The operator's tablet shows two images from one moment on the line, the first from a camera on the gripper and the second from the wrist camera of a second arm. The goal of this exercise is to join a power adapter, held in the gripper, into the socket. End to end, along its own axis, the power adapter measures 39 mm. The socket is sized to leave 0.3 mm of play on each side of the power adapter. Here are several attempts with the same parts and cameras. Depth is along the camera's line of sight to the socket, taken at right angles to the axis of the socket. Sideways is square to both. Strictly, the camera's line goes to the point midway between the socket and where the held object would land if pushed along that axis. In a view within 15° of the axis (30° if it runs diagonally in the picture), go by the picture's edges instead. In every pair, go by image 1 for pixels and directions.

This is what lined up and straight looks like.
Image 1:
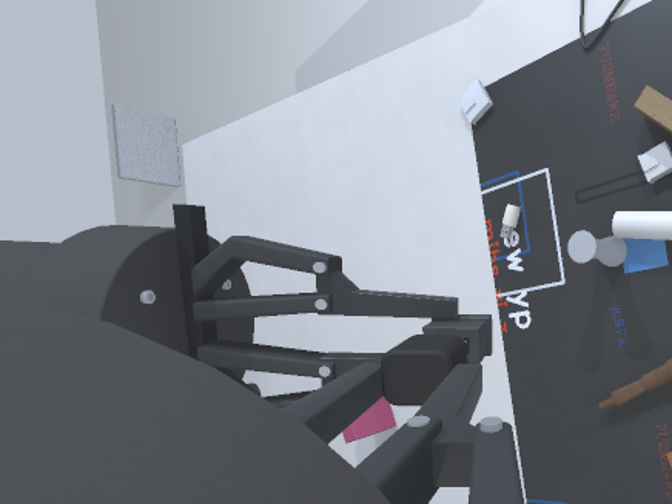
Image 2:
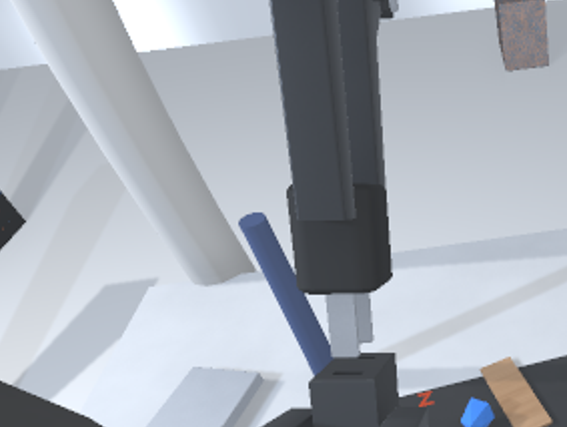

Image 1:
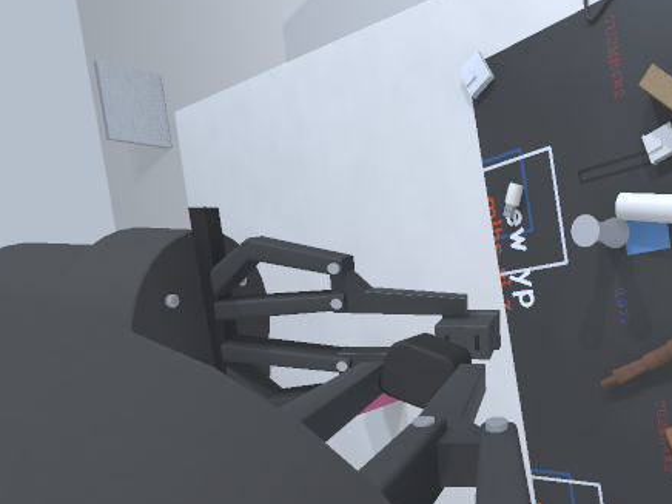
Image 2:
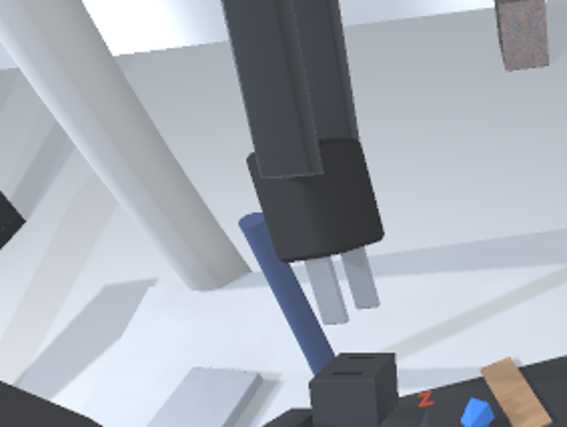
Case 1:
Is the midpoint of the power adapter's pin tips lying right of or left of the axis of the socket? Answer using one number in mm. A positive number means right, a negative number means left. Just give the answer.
-1.4

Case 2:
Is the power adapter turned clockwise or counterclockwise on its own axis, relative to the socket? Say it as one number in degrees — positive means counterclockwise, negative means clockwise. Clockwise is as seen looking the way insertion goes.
-20

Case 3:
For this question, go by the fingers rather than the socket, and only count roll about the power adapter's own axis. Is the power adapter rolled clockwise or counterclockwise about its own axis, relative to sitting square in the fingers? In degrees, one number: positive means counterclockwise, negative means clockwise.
-21

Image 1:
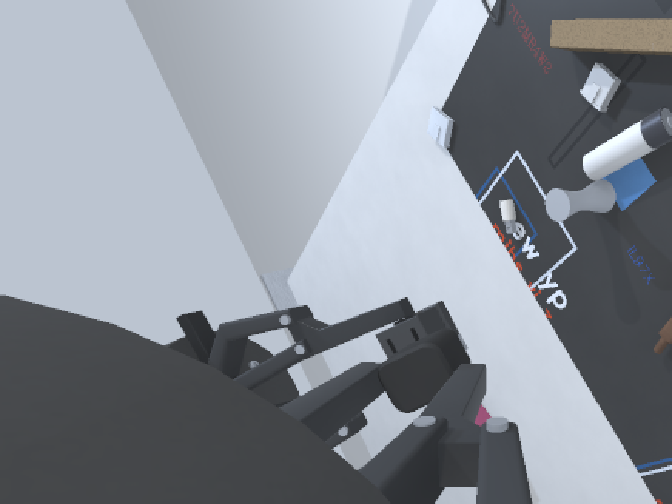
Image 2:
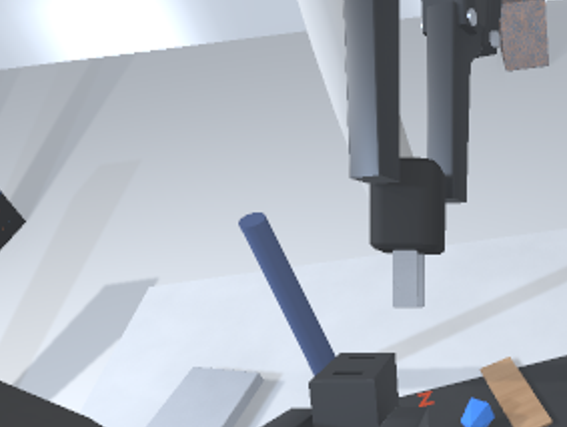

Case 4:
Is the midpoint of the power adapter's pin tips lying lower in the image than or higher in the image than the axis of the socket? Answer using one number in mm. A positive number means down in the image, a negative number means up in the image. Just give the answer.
12.0

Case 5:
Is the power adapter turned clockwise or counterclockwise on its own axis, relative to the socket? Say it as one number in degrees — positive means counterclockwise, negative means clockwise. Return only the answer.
0

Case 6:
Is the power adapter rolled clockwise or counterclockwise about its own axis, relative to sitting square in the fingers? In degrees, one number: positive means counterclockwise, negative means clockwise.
26

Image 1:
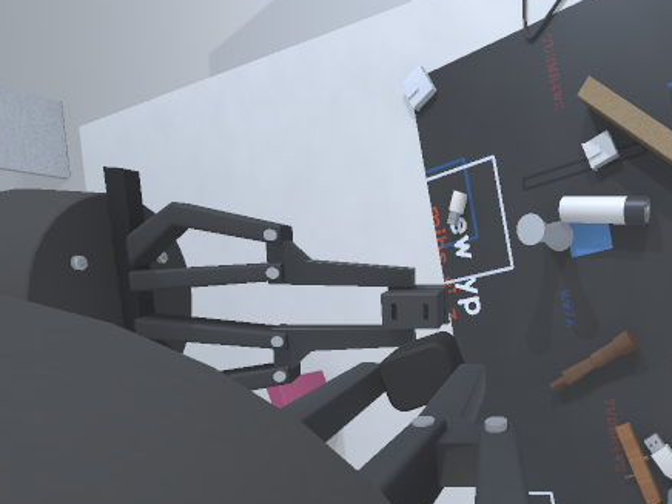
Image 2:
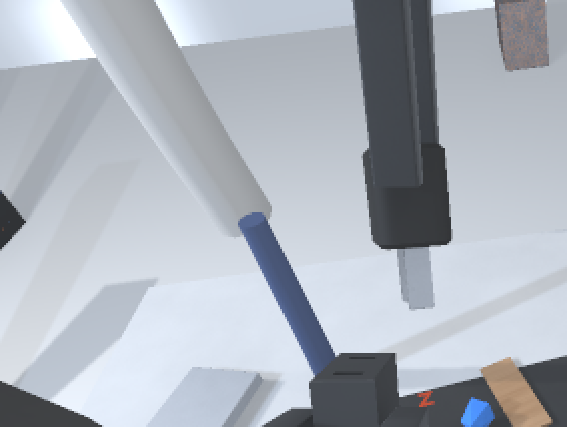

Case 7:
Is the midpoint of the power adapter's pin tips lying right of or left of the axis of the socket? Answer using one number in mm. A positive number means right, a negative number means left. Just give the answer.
12.3

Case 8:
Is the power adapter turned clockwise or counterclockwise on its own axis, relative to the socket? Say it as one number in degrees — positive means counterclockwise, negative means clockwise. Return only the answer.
19

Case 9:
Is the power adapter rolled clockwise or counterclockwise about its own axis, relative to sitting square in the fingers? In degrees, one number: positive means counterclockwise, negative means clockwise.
19
